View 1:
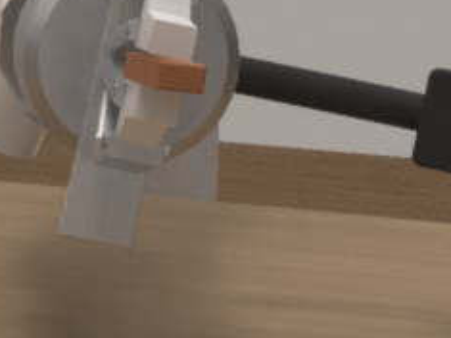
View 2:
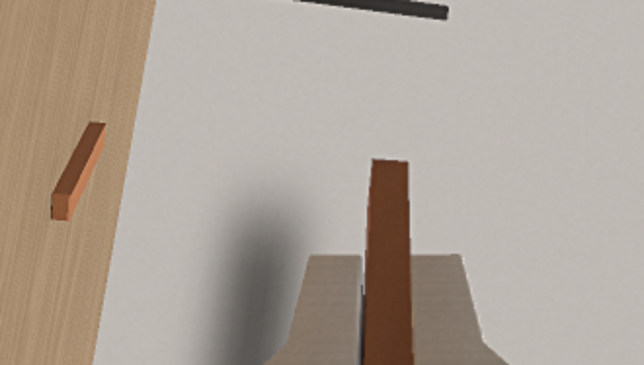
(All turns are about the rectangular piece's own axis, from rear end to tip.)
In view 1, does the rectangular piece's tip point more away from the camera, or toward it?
Toward

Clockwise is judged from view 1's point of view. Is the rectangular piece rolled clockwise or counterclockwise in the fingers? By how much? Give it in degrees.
Counterclockwise, 6°

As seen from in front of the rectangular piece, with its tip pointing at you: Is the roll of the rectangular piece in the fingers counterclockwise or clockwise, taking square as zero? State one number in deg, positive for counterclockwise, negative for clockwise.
6

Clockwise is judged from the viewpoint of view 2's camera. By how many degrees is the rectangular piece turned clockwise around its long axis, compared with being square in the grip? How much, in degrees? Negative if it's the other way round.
6
